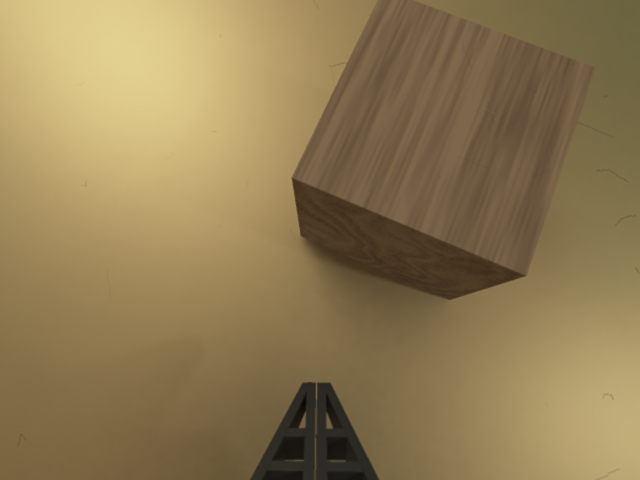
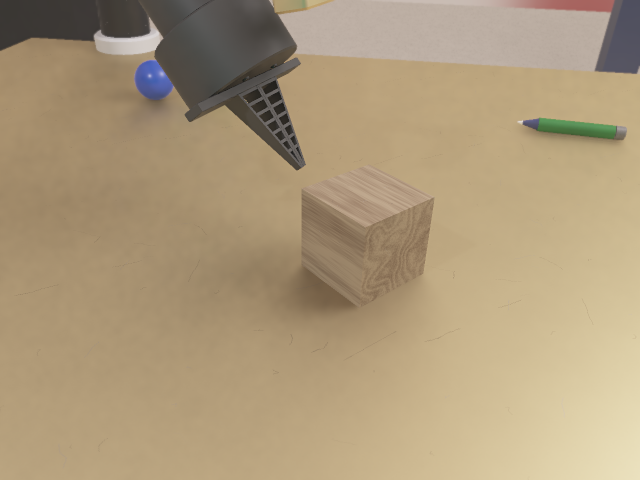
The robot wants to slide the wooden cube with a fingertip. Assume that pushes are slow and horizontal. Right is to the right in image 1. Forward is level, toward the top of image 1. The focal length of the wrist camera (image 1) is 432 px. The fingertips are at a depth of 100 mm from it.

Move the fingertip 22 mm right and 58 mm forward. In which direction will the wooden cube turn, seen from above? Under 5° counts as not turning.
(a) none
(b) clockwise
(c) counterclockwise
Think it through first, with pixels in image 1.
The push goes from (316, 390) to (400, 158).
In image 1, it goes mostly up.
The center of mass is at (421, 167). Projected to the push's height, it's at (436, 142).
The push's line passes left of the center of mass.
Pushing up, left of the center of mass, turns it clockwise.
Answer: b

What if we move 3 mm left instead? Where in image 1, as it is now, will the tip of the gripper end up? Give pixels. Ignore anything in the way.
(305, 390)

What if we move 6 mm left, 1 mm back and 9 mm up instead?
(288, 402)

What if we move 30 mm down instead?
(316, 379)

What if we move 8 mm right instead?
(351, 390)

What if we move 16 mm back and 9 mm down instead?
(316, 455)

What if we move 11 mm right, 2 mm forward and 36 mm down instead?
(353, 370)
